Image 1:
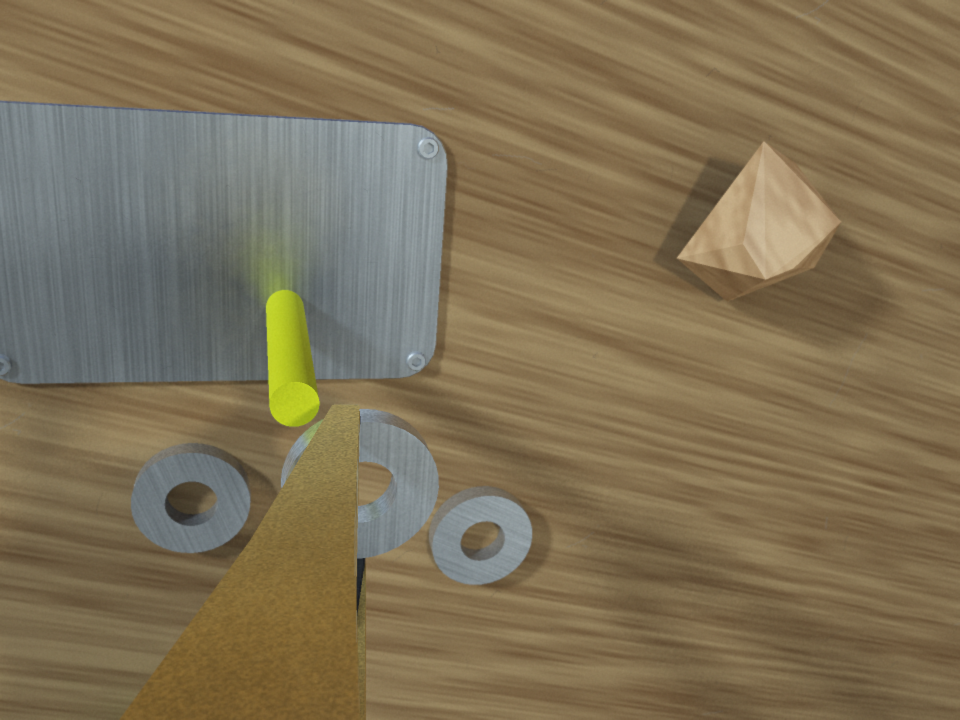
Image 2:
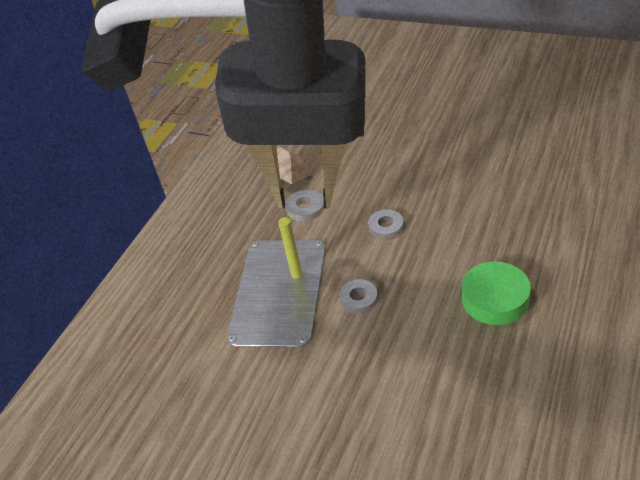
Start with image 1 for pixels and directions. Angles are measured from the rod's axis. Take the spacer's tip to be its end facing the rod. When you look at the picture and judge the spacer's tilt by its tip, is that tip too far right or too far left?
The tip is too far left.
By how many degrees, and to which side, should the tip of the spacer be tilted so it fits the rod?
2° to the right
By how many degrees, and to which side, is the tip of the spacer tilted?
2° to the left
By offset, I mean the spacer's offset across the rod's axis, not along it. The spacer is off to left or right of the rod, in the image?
Right
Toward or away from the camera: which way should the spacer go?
Toward the camera
